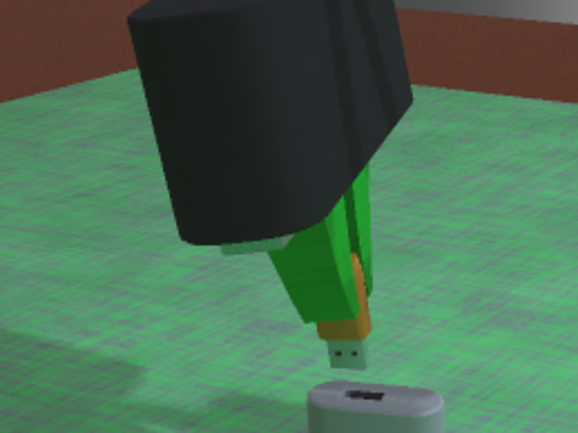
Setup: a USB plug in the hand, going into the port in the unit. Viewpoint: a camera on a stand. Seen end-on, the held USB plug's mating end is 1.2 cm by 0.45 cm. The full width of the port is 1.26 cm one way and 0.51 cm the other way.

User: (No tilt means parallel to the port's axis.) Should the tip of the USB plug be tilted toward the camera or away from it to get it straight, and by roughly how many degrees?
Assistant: Toward the camera, 6°

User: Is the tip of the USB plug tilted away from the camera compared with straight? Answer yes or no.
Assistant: yes

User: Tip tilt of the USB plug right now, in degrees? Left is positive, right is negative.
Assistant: -7°

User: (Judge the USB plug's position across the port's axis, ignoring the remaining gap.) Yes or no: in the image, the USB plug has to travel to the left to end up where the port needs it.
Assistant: No

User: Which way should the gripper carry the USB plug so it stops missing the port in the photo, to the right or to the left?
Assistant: It should carry it to the right.

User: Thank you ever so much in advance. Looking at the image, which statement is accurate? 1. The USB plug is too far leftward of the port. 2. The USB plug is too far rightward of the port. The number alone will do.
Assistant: 1
